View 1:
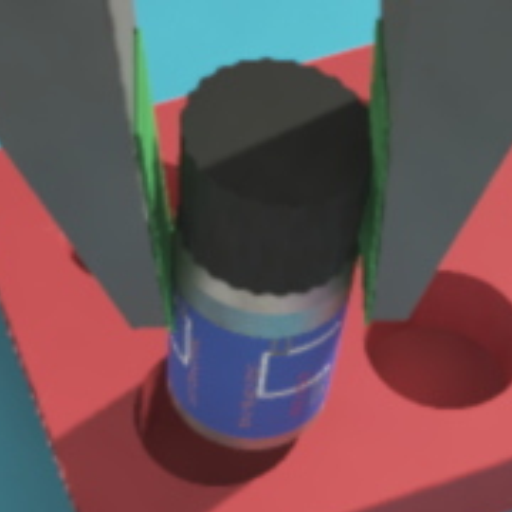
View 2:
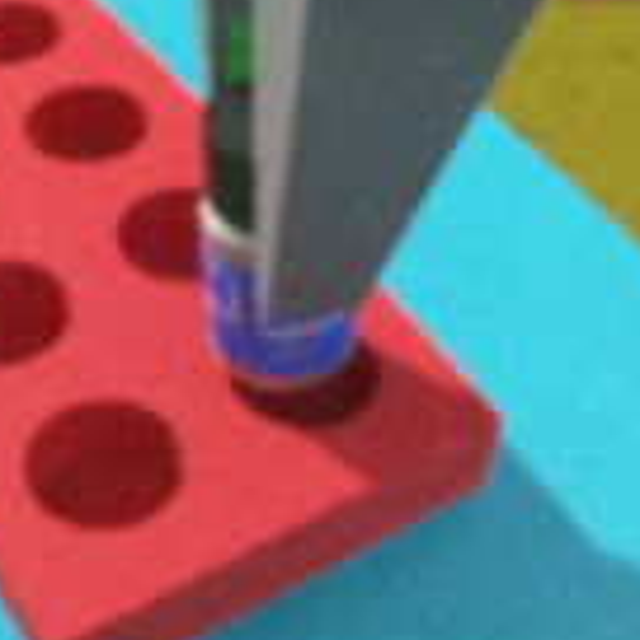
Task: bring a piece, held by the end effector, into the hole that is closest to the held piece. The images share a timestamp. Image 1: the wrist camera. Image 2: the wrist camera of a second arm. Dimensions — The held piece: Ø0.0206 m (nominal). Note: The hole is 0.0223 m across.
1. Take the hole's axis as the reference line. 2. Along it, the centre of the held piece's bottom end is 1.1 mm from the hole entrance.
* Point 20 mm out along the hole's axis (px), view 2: (315, 272)
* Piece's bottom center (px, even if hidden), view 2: (282, 347)
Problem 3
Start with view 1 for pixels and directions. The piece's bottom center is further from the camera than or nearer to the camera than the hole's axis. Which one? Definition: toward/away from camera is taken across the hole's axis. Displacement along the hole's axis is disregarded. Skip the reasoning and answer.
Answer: Further
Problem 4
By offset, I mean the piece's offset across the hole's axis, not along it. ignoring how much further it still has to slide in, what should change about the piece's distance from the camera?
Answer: make it closer
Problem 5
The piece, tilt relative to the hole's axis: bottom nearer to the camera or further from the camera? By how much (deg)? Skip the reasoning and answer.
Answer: Nearer, 3°
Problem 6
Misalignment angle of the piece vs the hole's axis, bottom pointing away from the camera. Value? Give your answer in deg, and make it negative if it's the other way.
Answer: -3
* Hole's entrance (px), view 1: (218, 411)
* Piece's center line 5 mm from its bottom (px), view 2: (282, 322)
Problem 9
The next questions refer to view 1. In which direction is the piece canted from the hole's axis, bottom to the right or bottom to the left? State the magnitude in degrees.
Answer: Left, 5°
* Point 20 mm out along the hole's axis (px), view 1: (212, 312)
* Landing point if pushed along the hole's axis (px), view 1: (246, 396)
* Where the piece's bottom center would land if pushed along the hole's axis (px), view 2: (282, 352)
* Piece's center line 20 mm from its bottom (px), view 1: (260, 282)
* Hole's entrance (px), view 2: (303, 369)
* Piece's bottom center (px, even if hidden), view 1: (246, 391)
